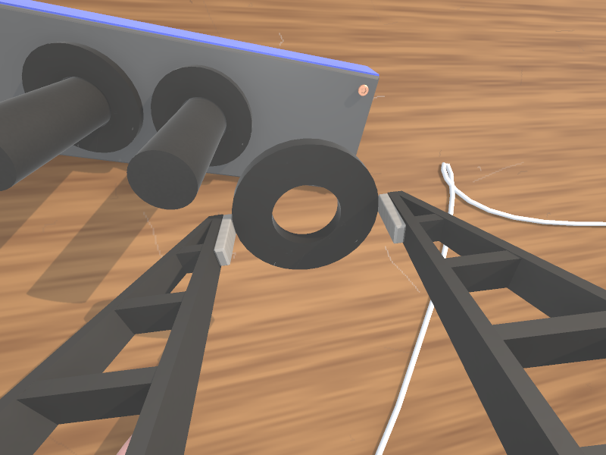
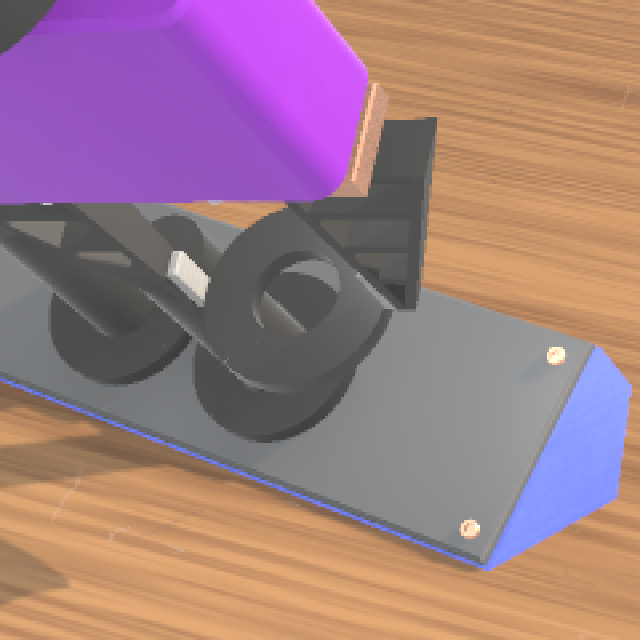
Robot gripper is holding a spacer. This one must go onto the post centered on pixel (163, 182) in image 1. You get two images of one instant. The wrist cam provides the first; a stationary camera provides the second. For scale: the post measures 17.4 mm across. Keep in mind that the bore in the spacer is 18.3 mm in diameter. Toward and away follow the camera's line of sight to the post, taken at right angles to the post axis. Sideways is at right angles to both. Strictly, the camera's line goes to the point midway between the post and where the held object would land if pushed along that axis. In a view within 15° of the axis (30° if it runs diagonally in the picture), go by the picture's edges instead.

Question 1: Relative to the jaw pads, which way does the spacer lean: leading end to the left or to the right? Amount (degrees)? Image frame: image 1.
3° left

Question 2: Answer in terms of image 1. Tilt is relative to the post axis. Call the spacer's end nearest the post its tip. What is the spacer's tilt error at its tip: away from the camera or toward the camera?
The tip is off by 3° away from the camera.

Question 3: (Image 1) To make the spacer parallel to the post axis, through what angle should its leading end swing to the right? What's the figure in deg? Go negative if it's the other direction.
+2

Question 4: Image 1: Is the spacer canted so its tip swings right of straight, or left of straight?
Left

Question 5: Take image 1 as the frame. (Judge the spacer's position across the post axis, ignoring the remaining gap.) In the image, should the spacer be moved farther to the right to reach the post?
No
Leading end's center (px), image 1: (304,207)
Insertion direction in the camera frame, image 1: [-0.07, -0.61, 0.79]
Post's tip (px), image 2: (165,254)
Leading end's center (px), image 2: (303,302)
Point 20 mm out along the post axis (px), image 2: (117,209)
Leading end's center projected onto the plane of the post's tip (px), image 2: (310,309)
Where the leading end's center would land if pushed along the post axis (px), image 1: (304,201)

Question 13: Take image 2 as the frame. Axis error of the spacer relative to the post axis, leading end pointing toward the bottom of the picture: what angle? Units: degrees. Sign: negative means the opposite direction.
+3
